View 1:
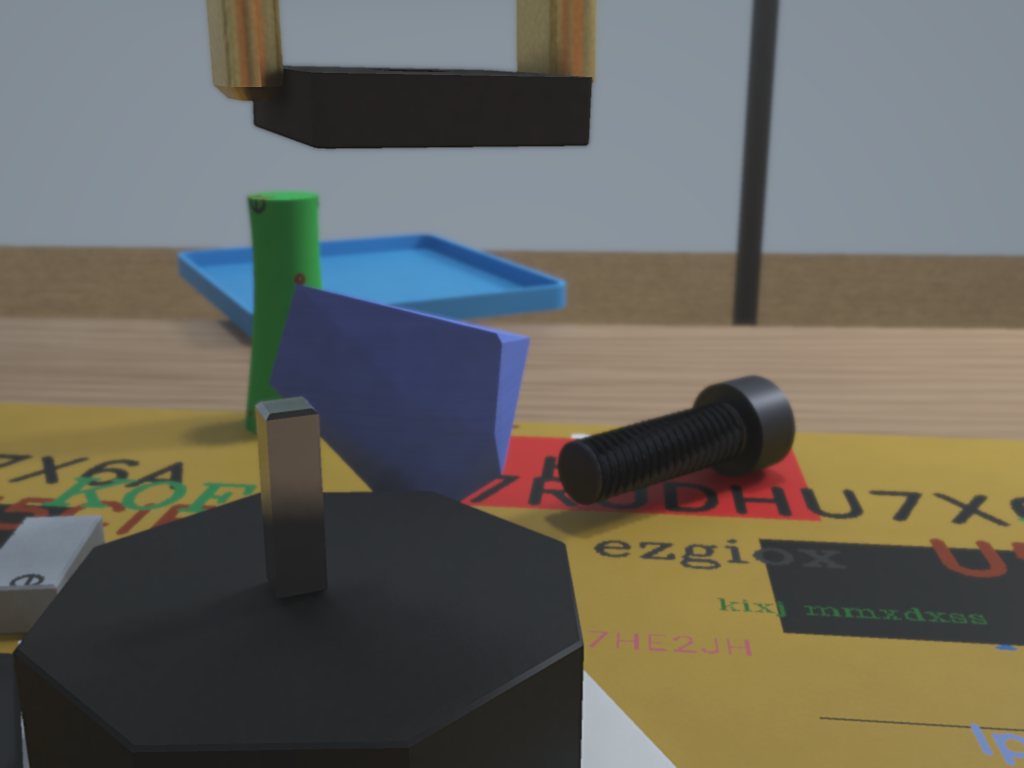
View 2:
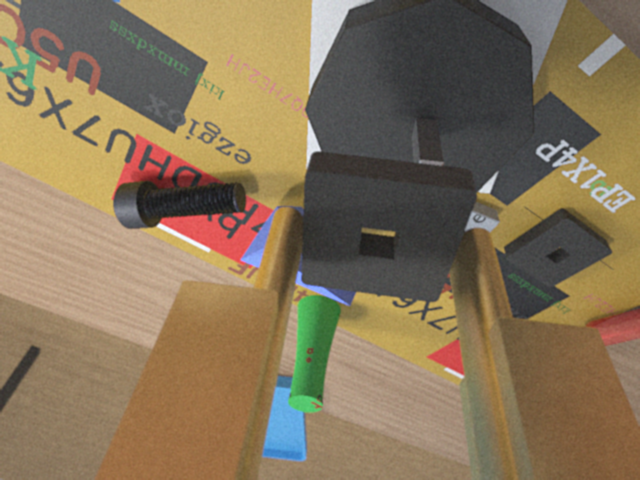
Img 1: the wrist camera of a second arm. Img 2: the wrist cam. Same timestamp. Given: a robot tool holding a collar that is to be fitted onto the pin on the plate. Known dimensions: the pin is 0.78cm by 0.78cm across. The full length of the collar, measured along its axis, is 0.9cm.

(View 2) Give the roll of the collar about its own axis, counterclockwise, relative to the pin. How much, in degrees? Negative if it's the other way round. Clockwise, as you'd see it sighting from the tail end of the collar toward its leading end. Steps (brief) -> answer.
Across its leading end, its midline runs from (308, 212) to (452, 230)
Matched to the pin, that would run from (308, 212) to (452, 230)
So it's rolled about 0°
Answer: 0
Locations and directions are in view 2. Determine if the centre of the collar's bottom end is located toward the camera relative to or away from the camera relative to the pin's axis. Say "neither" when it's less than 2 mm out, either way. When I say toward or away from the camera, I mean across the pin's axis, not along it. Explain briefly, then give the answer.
View 2: leading end at (379, 221), pin at (429, 172)
View 1: leading end at (412, 135), pin at (286, 404)
Let g be the gap along the axis, d the offset away from view 2's camera, and s the offset to the right in view 2
s ≈ -14.6 mm
In view 2 it looks 10.2 mm out along the axis: 0.57 g + 0.82 d + 0.07 s = 10.2
In view 1 it looks 35.5 mm out along the axis: 0.95 g + 0.27 d - 0.13 s = 35.5
Solving: g = 39.2 mm, d = -13.6 mm
Answer: Toward
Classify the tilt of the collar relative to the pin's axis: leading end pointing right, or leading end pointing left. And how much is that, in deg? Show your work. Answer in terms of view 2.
Leading end at (379, 221)
10 mm back along its center line: (378, 248)
If it were straight, that would be at (379, 248)
The difference has a component of 0.7 px left
At about 4.29 px/mm, that's 0.7 / 4.29 = 0.2 mm
Its tail end leans asin(0.2 / 10) = 1° that way, so its leading end points right
Answer: Right, 1 degree
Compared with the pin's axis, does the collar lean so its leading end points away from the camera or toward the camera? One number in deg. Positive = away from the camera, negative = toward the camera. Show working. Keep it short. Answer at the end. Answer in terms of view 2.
If it were straight, the collar would be seen about 41° from end-on
It's seen about 40° from end-on
Its tail end leans 41 - 40 = 1° toward the camera, so its leading end points away from the camera
Answer: 1
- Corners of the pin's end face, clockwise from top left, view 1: (260, 401), (301, 396), (312, 408), (269, 413)
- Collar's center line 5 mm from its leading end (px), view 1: (412, 97)
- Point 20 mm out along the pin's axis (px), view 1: (278, 271)
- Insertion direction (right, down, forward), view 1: [0.00, 0.96, 0.29]
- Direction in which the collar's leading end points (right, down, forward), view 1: [-0.03, 0.96, 0.29]
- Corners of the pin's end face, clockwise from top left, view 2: (421, 163), (441, 165), (436, 181), (417, 178)
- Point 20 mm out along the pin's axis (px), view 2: (433, 210)
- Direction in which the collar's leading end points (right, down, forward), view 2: [0.13, -0.67, 0.73]
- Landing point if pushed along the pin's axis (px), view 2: (381, 140)
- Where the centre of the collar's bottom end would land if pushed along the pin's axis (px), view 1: (418, 409)
